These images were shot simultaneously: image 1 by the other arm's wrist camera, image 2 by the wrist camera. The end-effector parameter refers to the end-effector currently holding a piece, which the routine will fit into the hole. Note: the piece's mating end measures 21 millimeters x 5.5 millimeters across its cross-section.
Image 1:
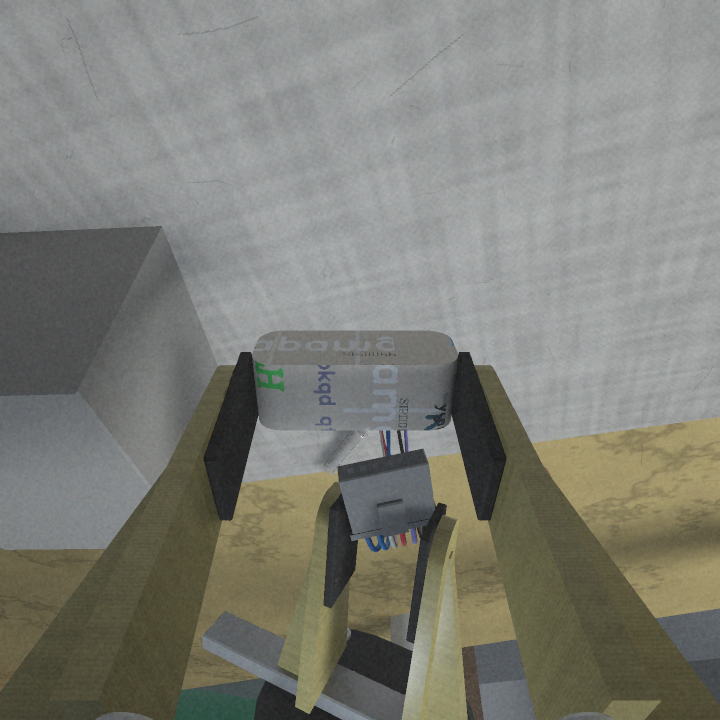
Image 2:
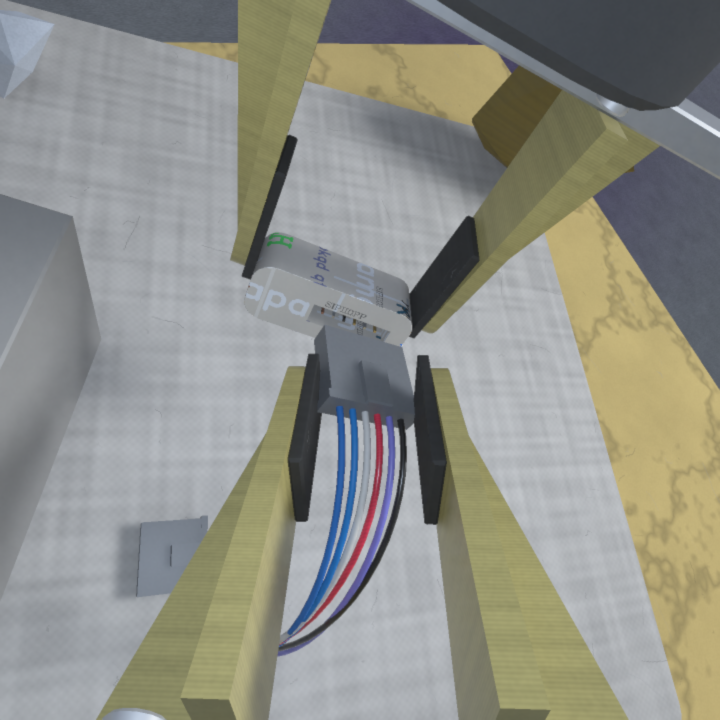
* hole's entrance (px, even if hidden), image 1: (379, 407)
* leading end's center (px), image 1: (381, 464)
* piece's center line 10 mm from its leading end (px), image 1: (388, 494)
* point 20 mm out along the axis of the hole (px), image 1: (377, 473)
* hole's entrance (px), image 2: (348, 326)
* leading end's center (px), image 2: (359, 342)
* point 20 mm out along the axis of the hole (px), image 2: (345, 382)
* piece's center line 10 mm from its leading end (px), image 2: (364, 376)
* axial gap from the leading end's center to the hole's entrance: 0.012 m
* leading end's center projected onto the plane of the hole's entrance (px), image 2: (360, 310)
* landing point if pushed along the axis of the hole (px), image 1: (383, 421)
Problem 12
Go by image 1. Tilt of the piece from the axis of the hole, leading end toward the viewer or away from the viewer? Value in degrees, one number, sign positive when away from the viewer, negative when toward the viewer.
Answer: -3
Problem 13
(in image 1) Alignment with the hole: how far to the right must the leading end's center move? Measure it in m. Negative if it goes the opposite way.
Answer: -0.001
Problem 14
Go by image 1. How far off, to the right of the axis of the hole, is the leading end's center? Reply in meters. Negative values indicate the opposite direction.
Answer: 0.001
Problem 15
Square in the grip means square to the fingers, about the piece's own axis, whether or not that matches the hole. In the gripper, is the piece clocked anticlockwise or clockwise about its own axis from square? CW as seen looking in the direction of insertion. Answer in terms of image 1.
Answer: clockwise
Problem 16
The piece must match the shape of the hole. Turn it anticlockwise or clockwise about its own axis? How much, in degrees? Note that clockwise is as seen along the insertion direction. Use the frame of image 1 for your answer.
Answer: 5° anticlockwise
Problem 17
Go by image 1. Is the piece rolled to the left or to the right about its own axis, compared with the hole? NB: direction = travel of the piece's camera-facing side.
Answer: right
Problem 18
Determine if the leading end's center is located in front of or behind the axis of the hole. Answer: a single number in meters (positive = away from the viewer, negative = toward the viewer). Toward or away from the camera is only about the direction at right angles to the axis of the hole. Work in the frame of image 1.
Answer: -0.006
